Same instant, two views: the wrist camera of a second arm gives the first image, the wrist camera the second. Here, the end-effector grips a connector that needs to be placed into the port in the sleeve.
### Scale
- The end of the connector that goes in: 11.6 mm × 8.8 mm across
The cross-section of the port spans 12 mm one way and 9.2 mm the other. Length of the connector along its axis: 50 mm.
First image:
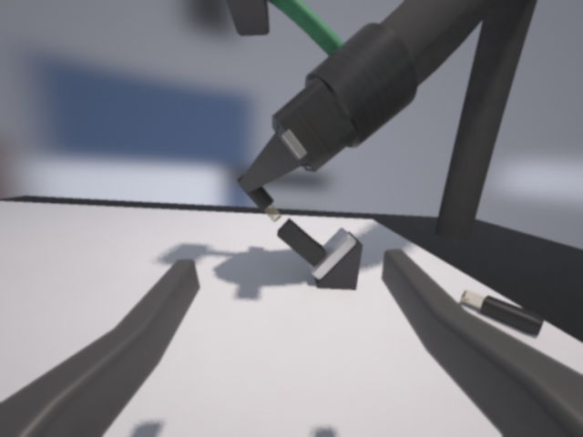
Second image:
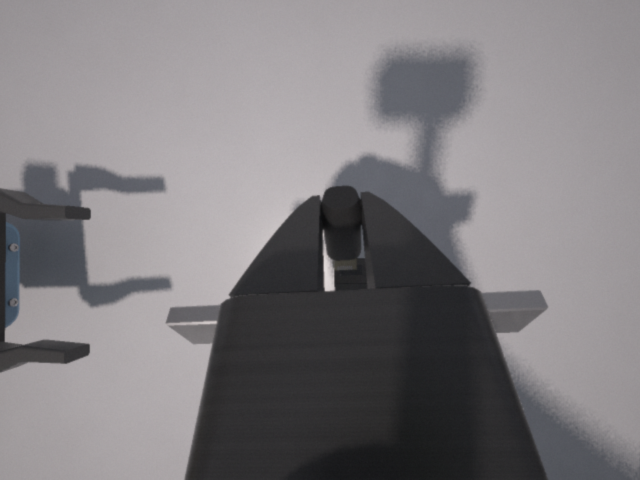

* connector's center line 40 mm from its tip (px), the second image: (341, 213)
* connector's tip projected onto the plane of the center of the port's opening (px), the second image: (344, 275)
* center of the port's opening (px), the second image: (351, 270)
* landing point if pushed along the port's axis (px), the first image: (285, 224)
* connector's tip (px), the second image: (344, 264)
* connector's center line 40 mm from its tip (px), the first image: (249, 184)
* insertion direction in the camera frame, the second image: [0.07, 0.71, 0.70]
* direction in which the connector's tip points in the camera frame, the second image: [0.10, 0.59, 0.80]
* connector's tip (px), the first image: (278, 218)
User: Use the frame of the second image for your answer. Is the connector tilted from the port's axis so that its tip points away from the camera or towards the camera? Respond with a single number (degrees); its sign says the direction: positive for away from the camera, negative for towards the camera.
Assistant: 9
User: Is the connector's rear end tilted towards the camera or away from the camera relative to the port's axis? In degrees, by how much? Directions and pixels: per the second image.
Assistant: towards, 9°
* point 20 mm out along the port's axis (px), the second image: (351, 244)
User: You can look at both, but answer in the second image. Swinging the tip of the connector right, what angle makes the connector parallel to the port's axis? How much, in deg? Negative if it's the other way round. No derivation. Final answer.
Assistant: -1
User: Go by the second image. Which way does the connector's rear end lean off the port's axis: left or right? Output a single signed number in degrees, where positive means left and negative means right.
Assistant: 1
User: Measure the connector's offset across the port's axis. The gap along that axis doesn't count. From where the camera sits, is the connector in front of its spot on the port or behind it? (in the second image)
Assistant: in front
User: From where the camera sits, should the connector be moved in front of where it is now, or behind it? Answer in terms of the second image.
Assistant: behind
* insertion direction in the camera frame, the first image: [0.74, 0.65, 0.18]
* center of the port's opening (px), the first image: (283, 226)
